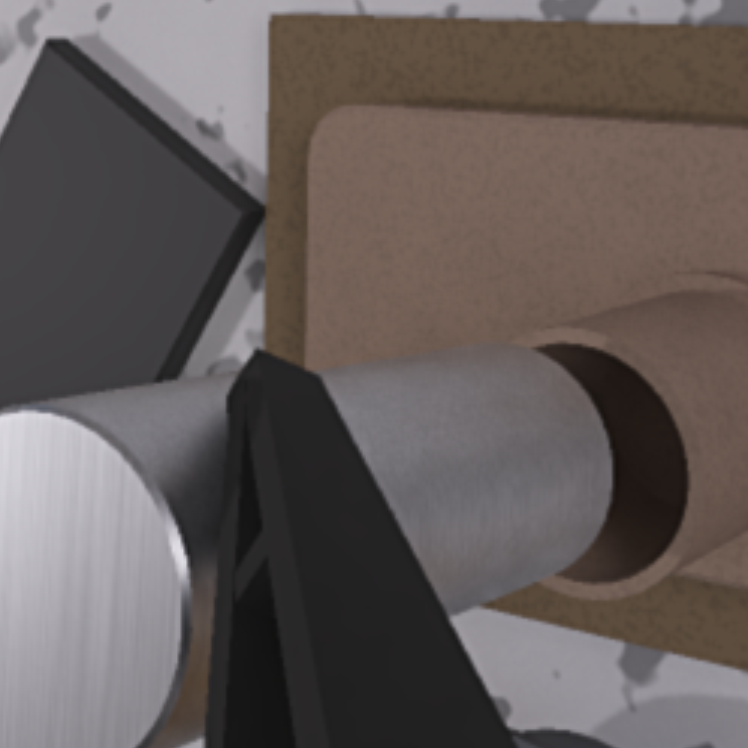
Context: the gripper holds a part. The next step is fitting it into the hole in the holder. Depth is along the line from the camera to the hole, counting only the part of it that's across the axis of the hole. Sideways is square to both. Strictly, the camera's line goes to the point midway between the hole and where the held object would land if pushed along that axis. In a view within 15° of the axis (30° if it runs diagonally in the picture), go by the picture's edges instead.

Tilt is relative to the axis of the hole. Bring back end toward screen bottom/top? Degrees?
Toward screen bottom, 2°
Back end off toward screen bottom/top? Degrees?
Toward screen top, 2°
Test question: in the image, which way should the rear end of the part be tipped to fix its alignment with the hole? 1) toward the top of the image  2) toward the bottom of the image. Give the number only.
2
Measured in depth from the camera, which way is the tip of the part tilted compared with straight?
Away from the camera
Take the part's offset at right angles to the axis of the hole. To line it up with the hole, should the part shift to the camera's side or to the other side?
the camera's side
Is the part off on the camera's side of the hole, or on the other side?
the other side
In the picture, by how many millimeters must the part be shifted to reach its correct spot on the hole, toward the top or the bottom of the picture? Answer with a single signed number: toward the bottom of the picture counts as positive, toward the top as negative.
+2.7 mm
